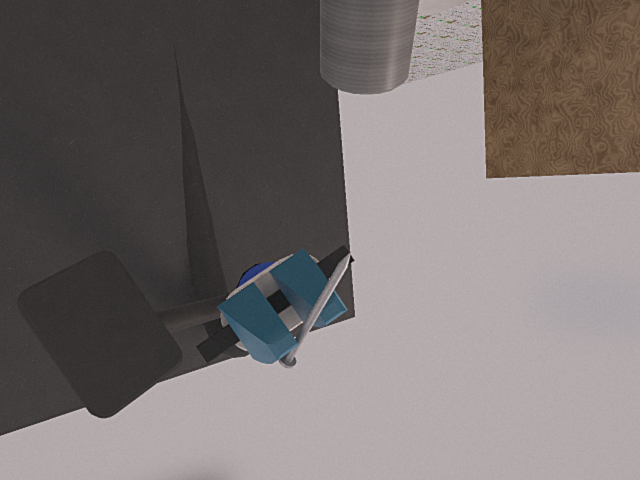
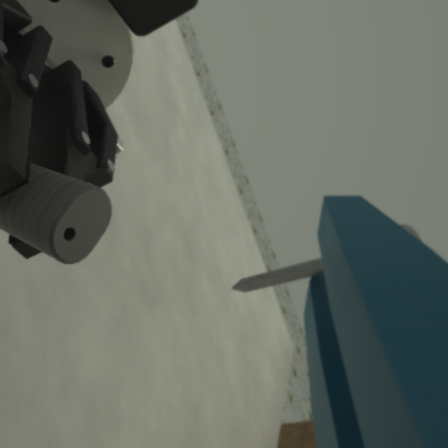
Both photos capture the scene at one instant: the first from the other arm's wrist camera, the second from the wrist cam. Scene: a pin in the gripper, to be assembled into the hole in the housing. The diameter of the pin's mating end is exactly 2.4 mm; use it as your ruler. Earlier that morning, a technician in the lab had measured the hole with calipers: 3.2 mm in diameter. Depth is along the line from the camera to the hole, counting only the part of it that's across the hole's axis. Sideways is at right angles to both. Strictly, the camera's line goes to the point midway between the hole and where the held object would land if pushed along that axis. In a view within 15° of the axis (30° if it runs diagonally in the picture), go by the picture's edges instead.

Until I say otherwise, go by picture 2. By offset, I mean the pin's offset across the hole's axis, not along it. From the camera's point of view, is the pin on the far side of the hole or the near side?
The far side
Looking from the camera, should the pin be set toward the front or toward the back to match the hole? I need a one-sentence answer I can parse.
It should be set toward the front.
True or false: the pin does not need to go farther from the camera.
True
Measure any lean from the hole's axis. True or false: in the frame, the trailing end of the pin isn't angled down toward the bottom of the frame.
True
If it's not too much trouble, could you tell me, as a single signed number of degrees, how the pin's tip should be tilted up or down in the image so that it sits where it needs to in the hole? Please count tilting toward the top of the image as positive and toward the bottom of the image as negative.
+21.1°
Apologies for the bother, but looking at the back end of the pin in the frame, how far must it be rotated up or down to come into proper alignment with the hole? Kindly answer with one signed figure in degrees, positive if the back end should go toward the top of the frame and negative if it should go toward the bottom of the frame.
-21.1°
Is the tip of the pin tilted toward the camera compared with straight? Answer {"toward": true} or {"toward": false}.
{"toward": false}
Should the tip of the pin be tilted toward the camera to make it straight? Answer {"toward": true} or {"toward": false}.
{"toward": true}
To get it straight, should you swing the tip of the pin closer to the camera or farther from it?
closer
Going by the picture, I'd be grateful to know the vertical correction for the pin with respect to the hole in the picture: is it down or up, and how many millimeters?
Down, 3.7 mm
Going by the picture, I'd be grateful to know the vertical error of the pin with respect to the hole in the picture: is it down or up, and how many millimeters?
Up, 3.7 mm
